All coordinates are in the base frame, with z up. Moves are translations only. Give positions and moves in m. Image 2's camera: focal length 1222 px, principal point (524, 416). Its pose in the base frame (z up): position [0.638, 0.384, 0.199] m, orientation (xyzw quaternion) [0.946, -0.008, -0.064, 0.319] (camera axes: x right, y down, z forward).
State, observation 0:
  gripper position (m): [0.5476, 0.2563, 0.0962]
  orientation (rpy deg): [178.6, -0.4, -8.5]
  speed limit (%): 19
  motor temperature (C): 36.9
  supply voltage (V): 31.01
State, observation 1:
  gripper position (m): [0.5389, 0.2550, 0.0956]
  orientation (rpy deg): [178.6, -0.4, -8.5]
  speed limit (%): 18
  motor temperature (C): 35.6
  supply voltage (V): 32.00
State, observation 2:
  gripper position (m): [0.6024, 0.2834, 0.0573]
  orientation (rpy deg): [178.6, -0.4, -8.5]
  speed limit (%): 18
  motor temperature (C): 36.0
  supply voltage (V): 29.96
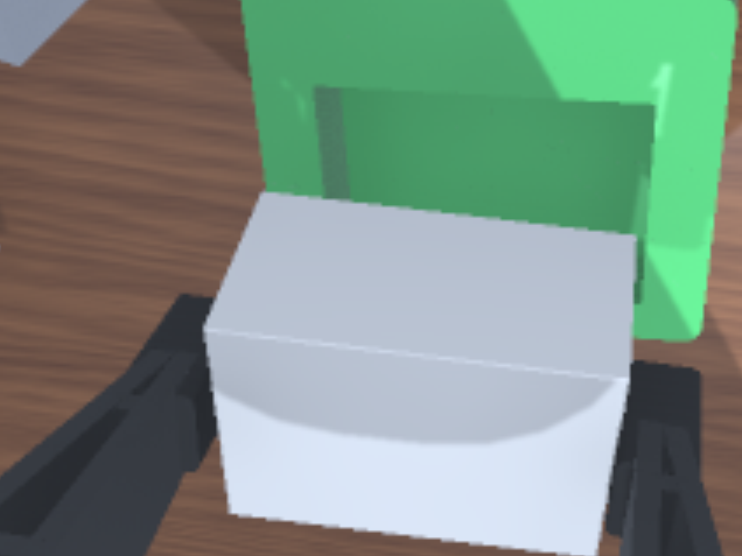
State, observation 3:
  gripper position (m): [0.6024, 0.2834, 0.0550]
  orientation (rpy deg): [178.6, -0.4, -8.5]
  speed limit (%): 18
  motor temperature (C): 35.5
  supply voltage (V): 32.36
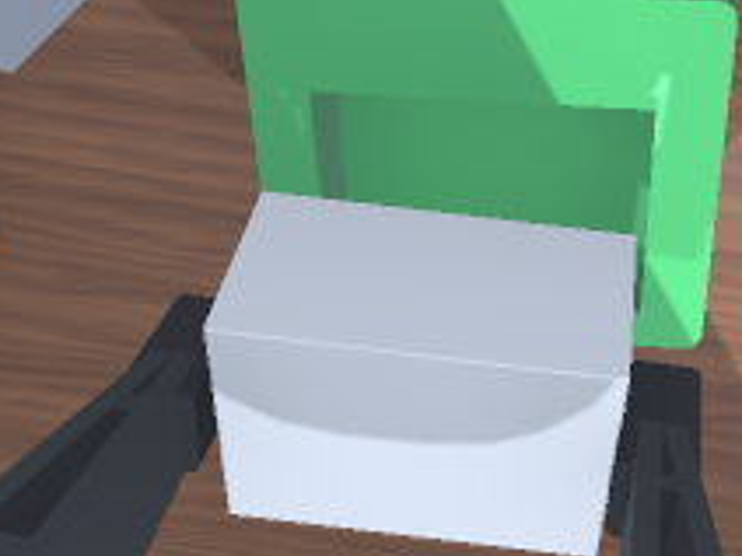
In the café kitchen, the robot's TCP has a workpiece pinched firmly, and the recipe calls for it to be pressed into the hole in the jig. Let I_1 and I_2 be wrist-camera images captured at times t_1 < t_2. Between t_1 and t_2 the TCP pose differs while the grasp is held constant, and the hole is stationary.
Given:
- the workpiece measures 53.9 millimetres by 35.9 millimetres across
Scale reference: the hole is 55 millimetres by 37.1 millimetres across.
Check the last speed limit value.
18%
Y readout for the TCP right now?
0.2834 m
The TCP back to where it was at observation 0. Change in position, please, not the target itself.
[-0.0548, -0.0271, 0.0412]
